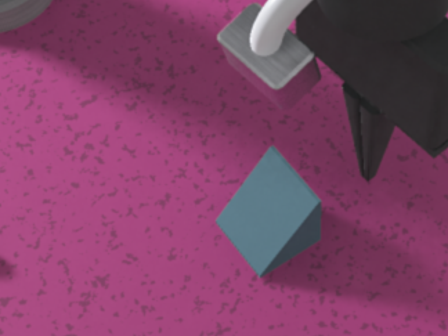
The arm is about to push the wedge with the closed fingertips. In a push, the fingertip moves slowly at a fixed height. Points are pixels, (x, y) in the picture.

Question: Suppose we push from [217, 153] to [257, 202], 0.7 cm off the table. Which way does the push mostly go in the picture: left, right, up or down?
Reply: down

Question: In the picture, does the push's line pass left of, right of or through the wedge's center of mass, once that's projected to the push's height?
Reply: Through it

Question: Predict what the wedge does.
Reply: It slides along with almost no turn.
